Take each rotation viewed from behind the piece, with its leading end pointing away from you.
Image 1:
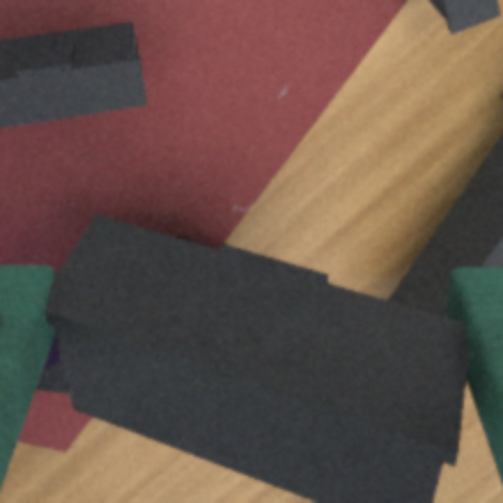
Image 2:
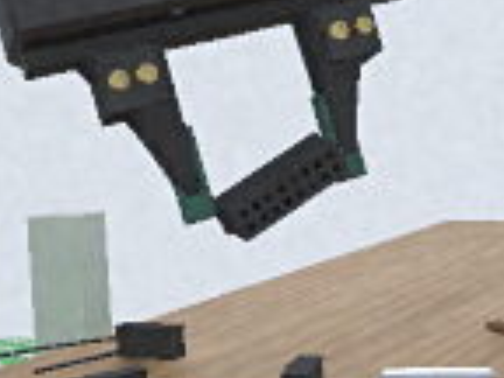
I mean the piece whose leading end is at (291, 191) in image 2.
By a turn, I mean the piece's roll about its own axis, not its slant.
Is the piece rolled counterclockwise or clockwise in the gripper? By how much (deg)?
clockwise, 19°
